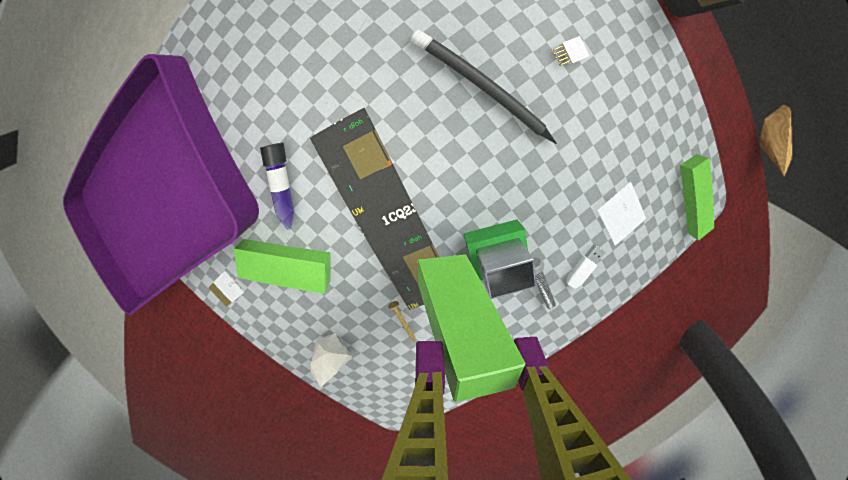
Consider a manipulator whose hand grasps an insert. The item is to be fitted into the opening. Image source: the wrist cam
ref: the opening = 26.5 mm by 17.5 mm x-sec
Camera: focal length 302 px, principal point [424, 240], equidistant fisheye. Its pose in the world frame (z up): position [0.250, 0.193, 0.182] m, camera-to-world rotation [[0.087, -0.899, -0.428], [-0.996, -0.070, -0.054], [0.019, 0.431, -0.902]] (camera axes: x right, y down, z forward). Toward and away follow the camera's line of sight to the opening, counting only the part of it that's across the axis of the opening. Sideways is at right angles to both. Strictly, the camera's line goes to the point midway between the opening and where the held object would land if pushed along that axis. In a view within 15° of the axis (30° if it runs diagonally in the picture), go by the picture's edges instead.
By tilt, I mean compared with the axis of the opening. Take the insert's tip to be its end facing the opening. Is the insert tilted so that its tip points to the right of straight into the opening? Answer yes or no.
no
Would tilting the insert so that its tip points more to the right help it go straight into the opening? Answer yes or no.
yes
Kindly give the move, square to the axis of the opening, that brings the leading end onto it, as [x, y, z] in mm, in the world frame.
[-6.6, -41.2, 0.0]
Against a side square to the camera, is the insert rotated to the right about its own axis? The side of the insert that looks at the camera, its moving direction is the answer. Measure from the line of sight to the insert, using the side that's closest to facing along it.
Yes
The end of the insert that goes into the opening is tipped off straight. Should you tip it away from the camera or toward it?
away
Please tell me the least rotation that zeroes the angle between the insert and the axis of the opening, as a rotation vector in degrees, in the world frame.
[-11, 5, 0]
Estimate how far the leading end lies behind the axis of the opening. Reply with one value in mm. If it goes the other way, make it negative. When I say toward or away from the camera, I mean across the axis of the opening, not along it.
-23.6
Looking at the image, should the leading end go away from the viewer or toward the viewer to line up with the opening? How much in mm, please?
Away, 23.6 mm
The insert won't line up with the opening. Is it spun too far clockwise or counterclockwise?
It's spun 15.7° too far clockwise.
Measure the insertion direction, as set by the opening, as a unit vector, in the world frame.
[0.00, 0.00, -1.00]
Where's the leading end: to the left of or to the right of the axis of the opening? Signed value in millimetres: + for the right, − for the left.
-34.4
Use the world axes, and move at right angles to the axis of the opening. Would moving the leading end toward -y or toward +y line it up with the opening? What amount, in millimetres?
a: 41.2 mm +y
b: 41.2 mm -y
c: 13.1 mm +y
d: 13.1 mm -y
b
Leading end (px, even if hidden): [441, 268]
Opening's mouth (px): [511, 280]
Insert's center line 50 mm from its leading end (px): [471, 341]
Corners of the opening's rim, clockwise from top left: [486, 273], [532, 261], [534, 286], [491, 298]
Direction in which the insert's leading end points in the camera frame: [-0.20, -0.51, 0.84]
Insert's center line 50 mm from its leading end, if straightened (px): [450, 335]
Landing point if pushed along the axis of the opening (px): [441, 265]
